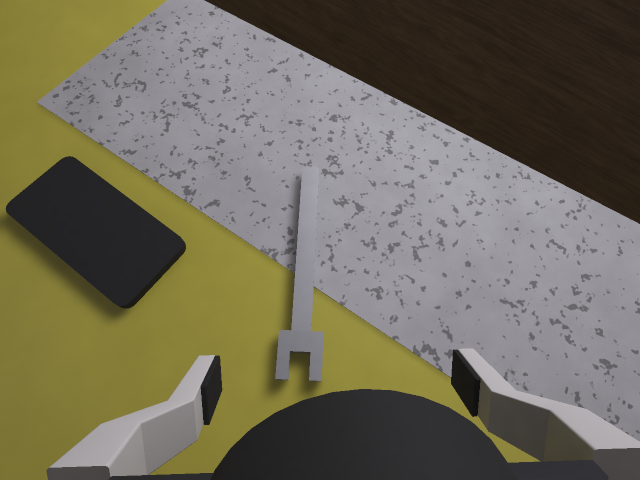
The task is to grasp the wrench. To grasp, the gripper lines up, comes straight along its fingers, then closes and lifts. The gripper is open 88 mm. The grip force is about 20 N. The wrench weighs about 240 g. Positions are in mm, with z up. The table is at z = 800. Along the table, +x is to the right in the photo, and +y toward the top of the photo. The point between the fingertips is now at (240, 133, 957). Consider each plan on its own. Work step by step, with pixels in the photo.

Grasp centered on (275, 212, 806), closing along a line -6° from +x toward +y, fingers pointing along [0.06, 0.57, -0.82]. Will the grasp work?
Open fingertips: (313, 278) and (420, 290)
Their height above the table: 6 mm
Way in: a finger hits the wrench at (308, 290).
Answer: No

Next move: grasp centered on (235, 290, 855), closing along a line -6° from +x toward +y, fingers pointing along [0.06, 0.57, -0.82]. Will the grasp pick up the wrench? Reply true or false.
Open fingertips: (264, 164) and (375, 176)
Their height above the table: 55 mm
Way in: clear.
Between the pads: nothing. They close 51 mm short of it.
Answer: false

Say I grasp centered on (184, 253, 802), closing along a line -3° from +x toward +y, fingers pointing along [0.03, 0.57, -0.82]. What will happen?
Open fingertips: (208, 237) and (309, 243)
Their height above the table: 2 mm
Way in: a finger hits the wrench at (314, 255).
Answer: A finger hits the wrench on the way in.

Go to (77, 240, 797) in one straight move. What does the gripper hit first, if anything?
Path of the gripper's tip: (337, 369) to (135, 255)
Height above the table: 157 mm to -3 mm
After 228 mm, a finger hits the phone at (87, 269).
Answer: The phone

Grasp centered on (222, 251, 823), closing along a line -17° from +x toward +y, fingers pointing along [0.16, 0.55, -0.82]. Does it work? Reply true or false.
Open fingertips: (252, 218) and (354, 247)
Their height above the table: 23 mm
Way in: clear.
Between the pads: nothing. They close 12 mm short of it.
Answer: false

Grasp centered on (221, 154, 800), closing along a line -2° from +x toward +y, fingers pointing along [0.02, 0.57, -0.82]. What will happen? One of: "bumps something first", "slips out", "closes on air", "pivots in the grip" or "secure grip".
Open fingertips: (243, 356) and (357, 361)
Their height above the table: 0 mm
Way in: a finger hits the table at (238, 368).
Answer: bumps something first
